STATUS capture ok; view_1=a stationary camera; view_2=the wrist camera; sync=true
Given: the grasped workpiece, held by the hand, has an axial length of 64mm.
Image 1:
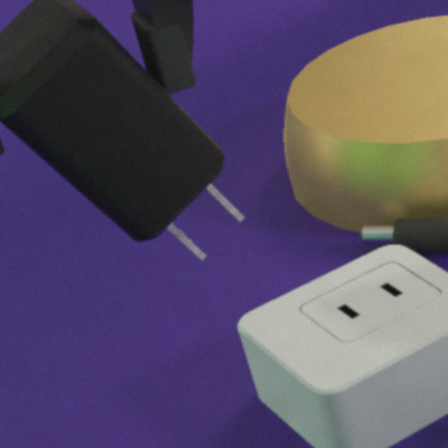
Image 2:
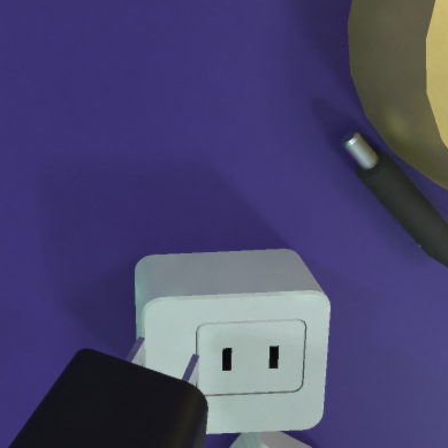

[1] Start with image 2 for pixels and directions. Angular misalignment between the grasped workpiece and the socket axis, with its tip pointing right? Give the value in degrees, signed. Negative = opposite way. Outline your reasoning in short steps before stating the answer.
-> Tip at (168,356)
20 mm back along its center line: (136,419)
If it were straight, that would be at (182,425)
The difference has a component of 43.0 px left
At about 5.05 px/mm, that's 43.0 / 5.05 = 8.5 mm
Its rear end leans asin(8.5 / 20) = 25° that way, so its tip points right
Answer: 25

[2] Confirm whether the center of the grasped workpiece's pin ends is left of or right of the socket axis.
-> Left

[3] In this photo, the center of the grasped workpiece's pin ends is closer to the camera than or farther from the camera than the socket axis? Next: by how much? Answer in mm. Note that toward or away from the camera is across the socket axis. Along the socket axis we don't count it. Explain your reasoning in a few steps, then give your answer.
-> Image 2: tip at (168,356), socket at (250,358)
Image 1: tip at (218,234), socket at (370,300)
Let g be the gap along the axis, d the offset away from image 2's camera, and s the offset to the right in image 2
s ≈ -19.1 mm
In image 2 it looks -5.8 mm out along the axis: 0.66 g + 0.75 d + 0.06 s = -5.8
In image 1 it looks 22.6 mm out along the axis: 0.85 g - 0.4 d + 0.35 s = 22.6
Solving: g = 22.3 mm, d = -25.8 mm
Answer: 25.8 mm closer

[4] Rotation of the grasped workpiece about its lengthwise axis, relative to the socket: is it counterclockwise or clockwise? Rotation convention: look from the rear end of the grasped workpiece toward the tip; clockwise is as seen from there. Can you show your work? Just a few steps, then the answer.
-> Across its tip, its midline runs from (139,346) to (199,366)
Matched to the socket, that would run from (139,348) to (199,364)
So it's rolled about 4° clockwise
Answer: Clockwise
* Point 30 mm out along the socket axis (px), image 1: (345,192)
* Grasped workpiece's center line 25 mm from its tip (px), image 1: (149,167)
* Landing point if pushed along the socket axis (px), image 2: (156,298)
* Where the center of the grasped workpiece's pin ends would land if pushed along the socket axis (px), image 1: (242,313)

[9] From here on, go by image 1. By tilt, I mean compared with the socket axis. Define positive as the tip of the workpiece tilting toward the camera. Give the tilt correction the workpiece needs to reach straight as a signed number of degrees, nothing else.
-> 11

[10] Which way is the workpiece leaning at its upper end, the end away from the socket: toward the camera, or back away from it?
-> Toward the camera
